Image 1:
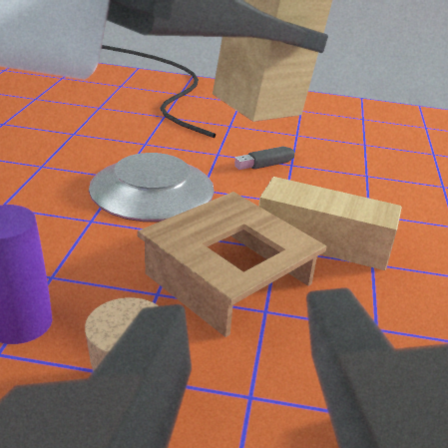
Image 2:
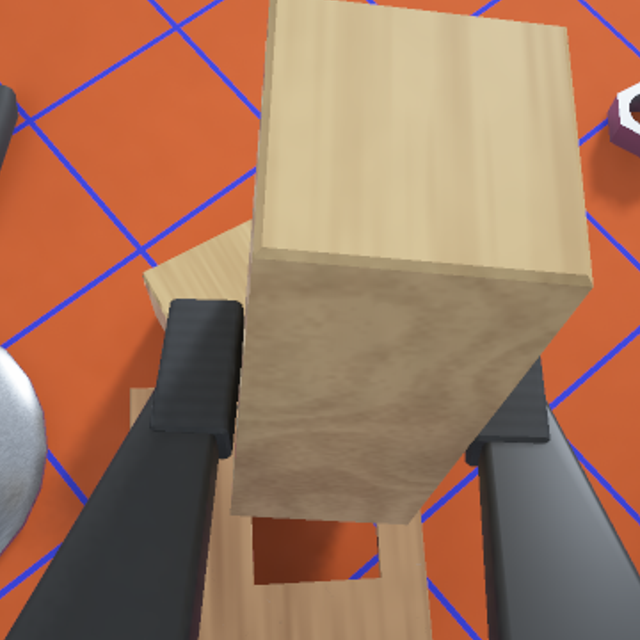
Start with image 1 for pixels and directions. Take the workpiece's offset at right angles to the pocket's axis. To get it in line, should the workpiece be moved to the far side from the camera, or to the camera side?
To the camera side, 1.1 mm.
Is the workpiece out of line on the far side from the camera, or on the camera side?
On the far side from the camera, 1.1 mm.
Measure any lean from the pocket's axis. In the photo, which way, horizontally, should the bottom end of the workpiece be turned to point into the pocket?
Right
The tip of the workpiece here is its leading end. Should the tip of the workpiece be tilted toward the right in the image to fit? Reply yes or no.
yes
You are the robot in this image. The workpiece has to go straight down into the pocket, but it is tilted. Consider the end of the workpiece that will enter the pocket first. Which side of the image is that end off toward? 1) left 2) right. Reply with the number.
1
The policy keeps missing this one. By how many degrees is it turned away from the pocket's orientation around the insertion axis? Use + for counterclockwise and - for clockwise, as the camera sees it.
-5°
